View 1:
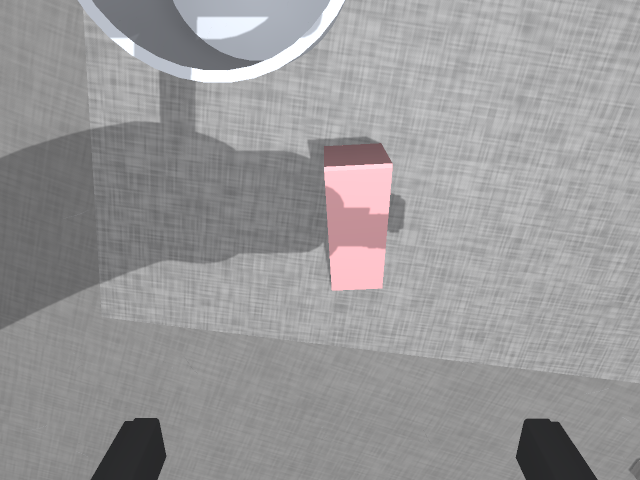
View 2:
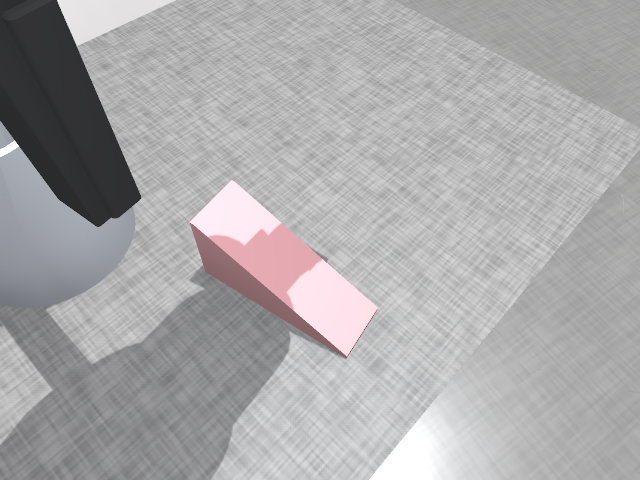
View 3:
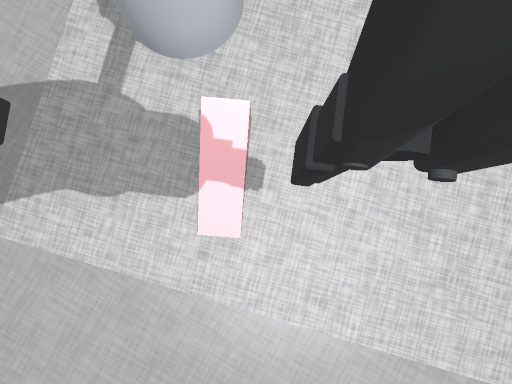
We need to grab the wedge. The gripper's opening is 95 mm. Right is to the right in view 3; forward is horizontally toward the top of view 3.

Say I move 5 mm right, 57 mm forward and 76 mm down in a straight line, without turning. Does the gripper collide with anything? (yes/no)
no
